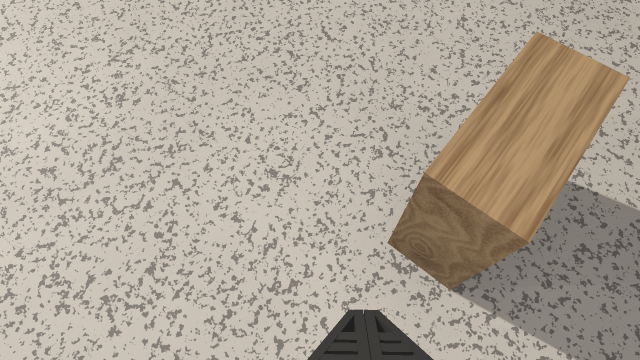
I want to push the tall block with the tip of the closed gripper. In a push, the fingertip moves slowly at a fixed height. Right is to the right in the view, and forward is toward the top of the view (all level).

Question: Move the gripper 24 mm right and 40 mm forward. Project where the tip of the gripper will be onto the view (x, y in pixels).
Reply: (435, 179)

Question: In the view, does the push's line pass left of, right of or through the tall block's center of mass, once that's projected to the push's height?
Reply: Left of it

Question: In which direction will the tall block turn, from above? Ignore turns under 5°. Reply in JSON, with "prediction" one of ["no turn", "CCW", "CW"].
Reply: {"prediction": "CW"}
